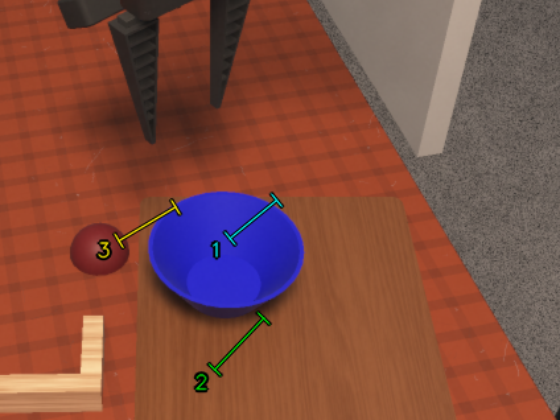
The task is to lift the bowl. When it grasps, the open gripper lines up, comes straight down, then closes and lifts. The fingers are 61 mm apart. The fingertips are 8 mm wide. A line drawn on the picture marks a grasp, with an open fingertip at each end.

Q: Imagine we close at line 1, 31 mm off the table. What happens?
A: It swings in the fingers, since they grip too far from its center of mass.
